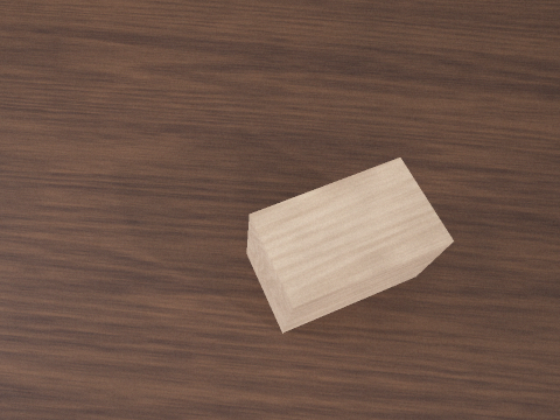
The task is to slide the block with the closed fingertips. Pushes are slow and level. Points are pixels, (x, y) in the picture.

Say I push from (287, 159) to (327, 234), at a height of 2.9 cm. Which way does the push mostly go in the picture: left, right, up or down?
down

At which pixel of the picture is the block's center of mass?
(339, 247)

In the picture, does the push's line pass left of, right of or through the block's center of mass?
Through it

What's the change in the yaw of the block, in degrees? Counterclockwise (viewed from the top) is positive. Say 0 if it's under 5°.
0
